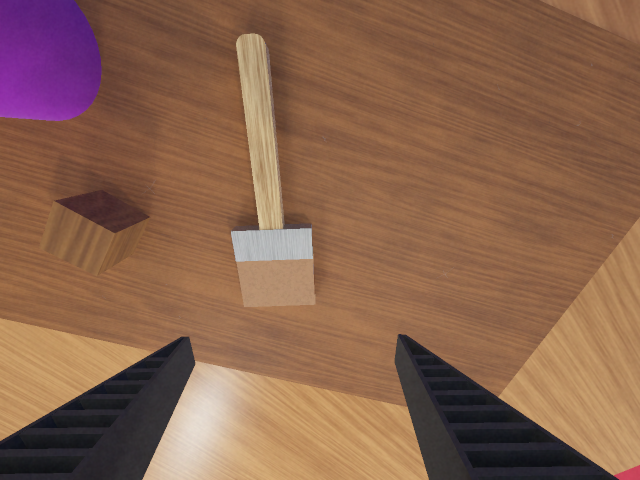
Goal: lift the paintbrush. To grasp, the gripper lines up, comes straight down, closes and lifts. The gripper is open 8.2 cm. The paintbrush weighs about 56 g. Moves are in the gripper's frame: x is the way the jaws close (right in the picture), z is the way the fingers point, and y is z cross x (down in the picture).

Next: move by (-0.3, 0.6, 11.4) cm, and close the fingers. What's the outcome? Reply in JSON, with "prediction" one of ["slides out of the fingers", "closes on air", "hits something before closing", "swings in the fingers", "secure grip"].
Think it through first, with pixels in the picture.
Open fingertips: (252, 251) and (352, 250)
Their height above the table: 0.7 cm
Way in: a finger hits the paintbrush at (248, 260).
Answer: {"prediction": "hits something before closing"}
